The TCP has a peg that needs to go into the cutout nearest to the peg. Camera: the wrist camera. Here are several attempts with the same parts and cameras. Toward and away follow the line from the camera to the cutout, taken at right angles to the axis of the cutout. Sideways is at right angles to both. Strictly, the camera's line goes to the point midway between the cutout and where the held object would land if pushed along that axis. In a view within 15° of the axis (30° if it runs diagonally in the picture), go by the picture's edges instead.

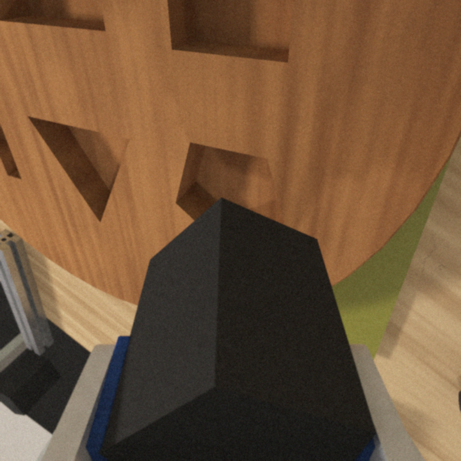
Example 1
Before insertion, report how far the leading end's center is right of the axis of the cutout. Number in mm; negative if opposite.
14

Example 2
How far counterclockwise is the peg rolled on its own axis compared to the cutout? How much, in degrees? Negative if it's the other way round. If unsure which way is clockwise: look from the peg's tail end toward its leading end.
-27

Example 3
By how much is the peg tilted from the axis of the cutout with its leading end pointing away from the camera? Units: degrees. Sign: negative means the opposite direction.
15
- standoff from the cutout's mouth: 27 mm

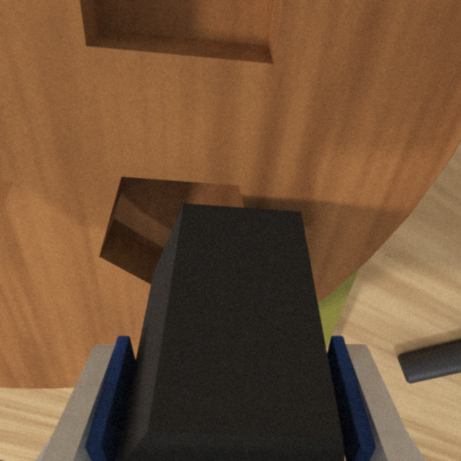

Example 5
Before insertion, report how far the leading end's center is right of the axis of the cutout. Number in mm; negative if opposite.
13

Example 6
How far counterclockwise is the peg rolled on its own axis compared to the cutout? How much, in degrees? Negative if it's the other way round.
0

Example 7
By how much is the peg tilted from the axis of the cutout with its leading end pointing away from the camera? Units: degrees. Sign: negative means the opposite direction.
-6
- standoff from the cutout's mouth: 3 mm

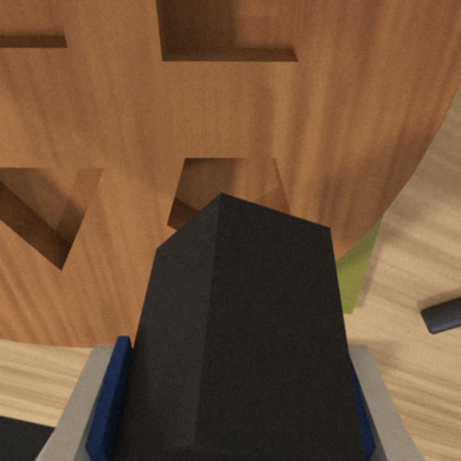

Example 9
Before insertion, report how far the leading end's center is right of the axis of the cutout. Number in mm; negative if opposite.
4

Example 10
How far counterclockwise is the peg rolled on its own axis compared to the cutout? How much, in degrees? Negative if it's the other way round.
-22

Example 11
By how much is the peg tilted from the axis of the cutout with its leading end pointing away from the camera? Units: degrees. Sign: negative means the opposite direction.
-11
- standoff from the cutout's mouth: 28 mm

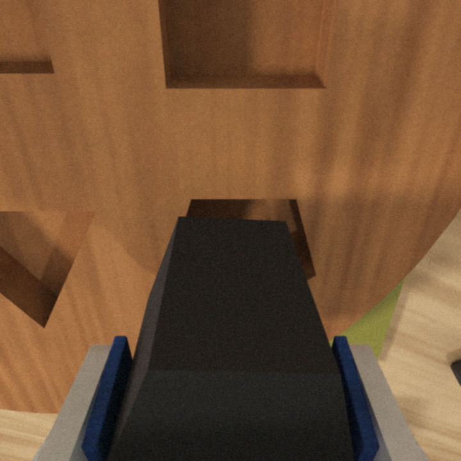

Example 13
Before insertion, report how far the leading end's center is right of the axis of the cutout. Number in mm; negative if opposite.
-4

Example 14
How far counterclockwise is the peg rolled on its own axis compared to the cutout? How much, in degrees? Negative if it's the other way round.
-4

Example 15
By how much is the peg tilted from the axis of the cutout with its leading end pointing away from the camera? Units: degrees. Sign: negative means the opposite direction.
5
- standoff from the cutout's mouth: 6 mm
